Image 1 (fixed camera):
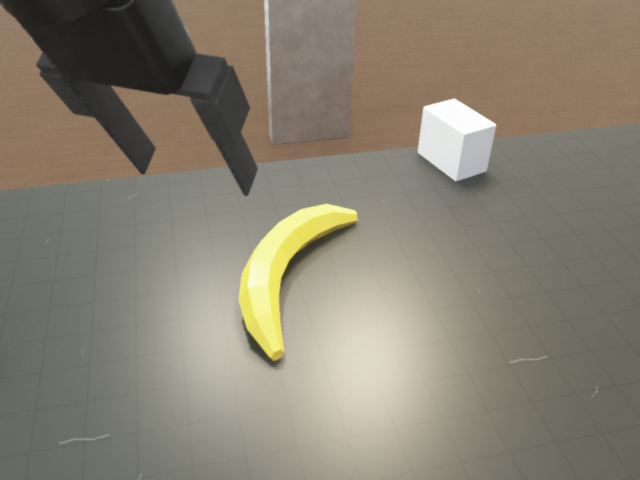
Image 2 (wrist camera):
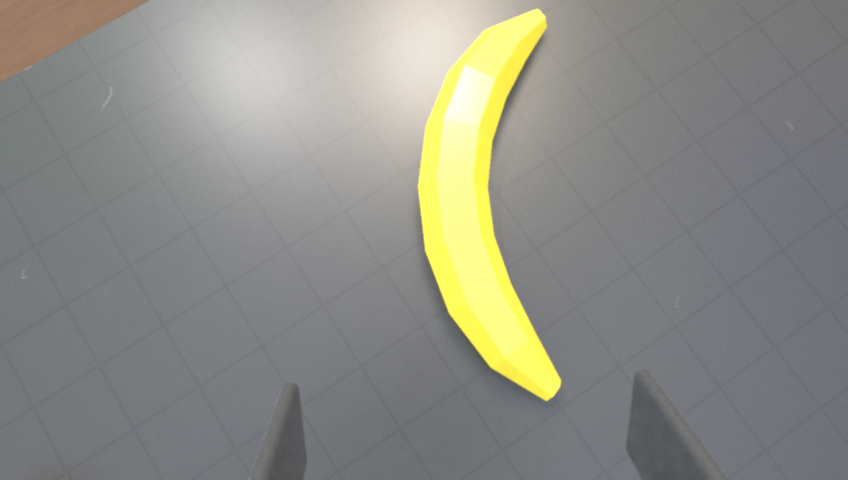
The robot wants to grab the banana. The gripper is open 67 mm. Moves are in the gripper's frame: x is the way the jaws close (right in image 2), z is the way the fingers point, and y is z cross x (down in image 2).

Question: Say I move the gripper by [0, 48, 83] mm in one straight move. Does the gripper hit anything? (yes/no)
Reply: no
